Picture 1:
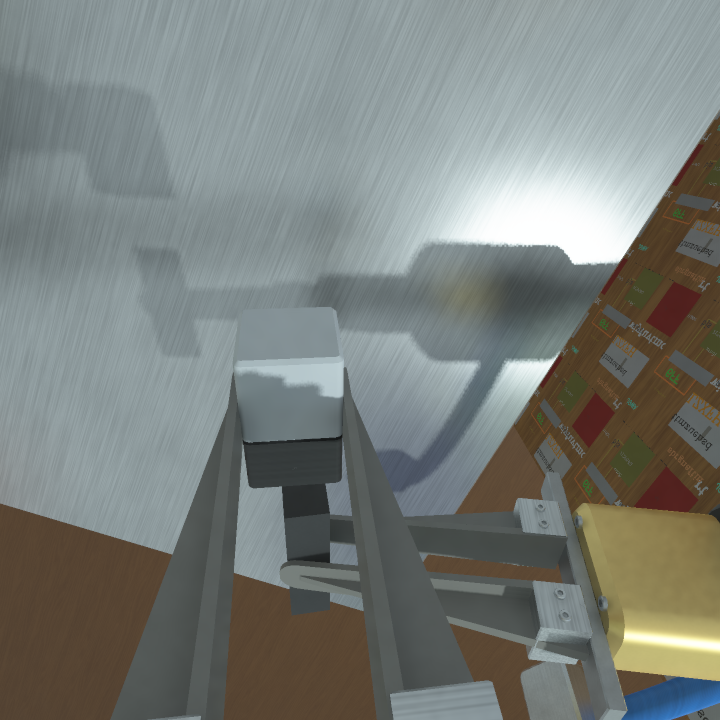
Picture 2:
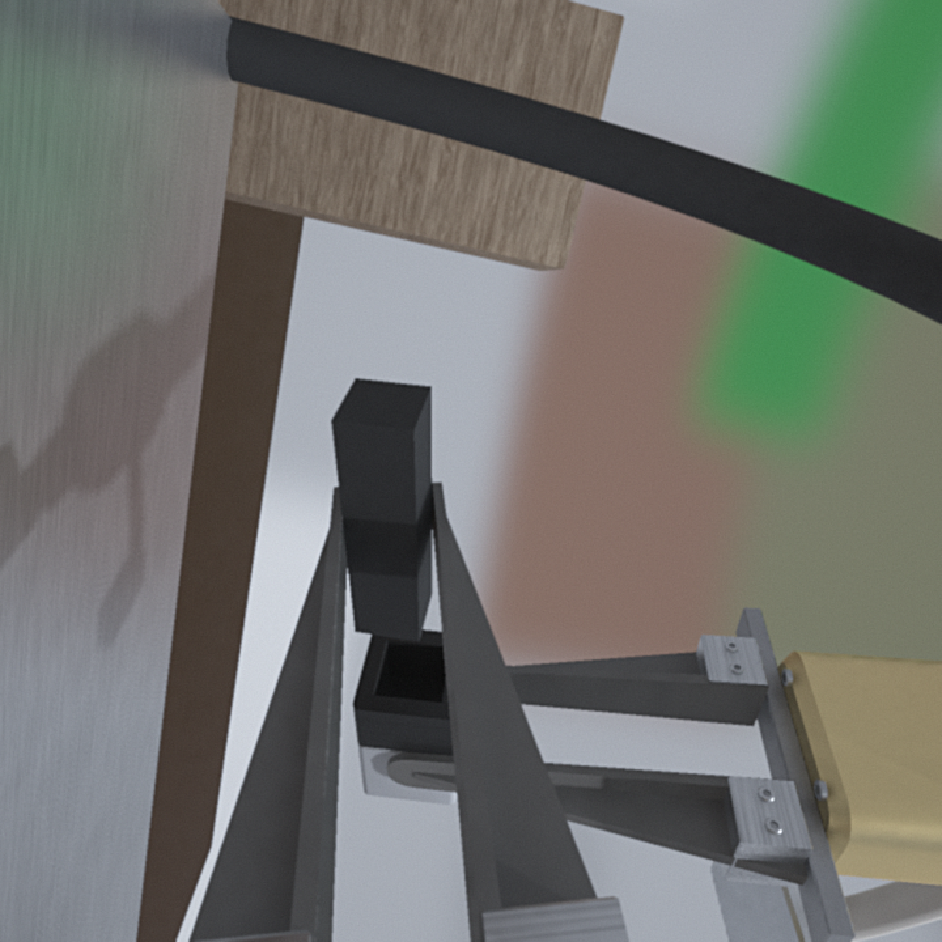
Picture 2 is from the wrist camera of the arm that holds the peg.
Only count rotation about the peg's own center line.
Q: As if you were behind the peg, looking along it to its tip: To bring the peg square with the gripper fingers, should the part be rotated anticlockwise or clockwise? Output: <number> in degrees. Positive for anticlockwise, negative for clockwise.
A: +15.3
